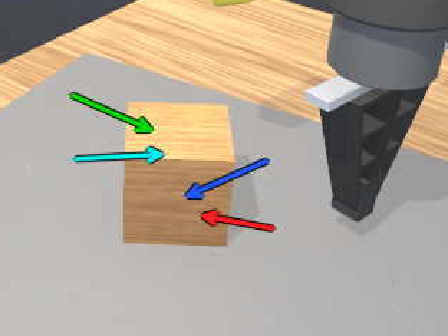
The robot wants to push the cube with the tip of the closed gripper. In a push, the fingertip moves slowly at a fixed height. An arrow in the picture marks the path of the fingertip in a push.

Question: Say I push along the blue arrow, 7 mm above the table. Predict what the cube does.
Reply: It slides, and turns counterclockwise by about 15° (seen from above).
